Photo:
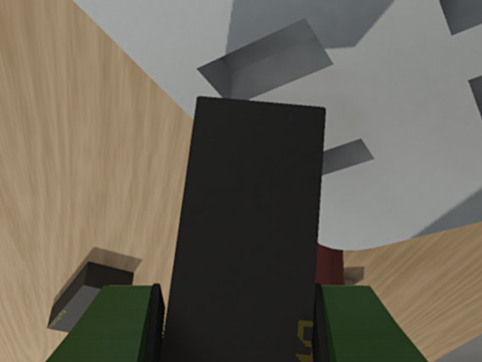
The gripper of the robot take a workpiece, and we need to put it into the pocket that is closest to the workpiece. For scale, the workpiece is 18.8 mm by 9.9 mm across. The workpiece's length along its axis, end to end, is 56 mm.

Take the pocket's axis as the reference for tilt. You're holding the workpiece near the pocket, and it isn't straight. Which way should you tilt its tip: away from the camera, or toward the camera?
away

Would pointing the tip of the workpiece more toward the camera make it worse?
Yes

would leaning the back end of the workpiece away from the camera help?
no

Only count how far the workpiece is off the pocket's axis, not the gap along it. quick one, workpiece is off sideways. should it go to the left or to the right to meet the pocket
to the right

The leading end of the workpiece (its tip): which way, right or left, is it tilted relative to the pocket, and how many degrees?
Right, 6°

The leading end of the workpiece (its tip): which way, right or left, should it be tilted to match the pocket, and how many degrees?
Left, 6°

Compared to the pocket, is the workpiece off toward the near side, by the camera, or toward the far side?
Toward the far side, 2.0 mm.

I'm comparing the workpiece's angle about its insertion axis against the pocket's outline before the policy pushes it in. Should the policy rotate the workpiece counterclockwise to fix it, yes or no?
Yes.
